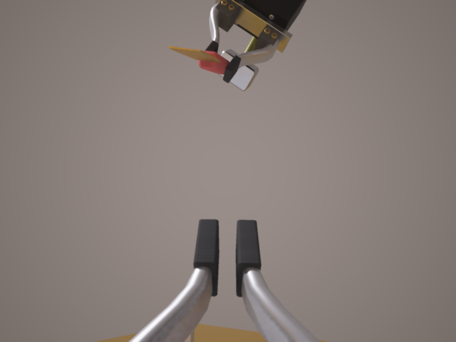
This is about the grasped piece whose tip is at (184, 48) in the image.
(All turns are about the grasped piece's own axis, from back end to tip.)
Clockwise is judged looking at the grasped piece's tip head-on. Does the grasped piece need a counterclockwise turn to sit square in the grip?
no

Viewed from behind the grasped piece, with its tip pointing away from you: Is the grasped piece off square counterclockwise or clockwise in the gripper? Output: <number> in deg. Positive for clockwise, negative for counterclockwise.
+24
